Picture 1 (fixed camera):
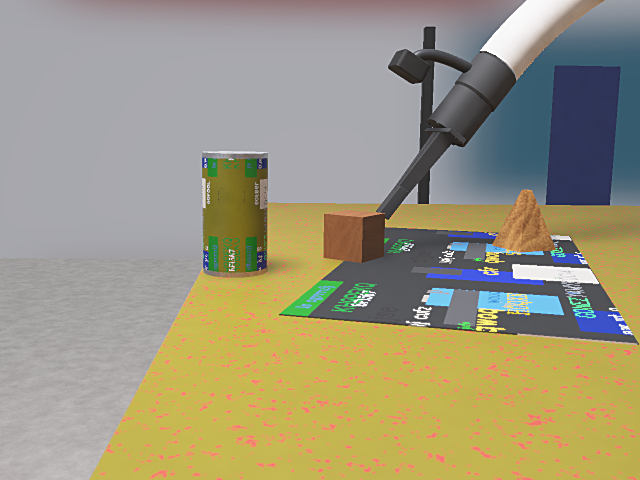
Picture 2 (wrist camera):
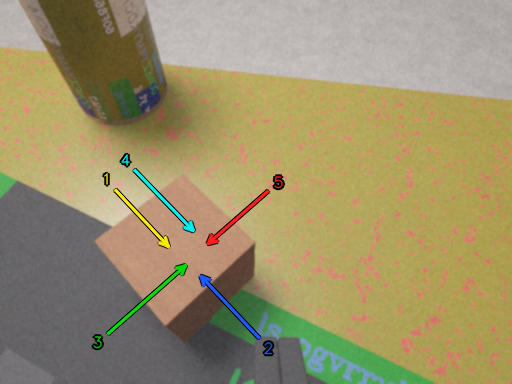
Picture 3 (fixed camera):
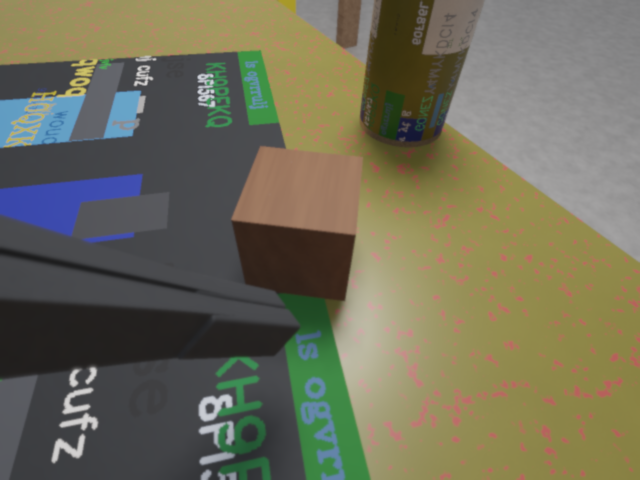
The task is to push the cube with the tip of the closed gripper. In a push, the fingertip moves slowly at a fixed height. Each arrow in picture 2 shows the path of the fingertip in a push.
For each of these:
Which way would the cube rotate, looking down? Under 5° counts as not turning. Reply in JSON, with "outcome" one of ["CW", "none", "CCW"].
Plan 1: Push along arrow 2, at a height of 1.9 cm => {"outcome": "none"}
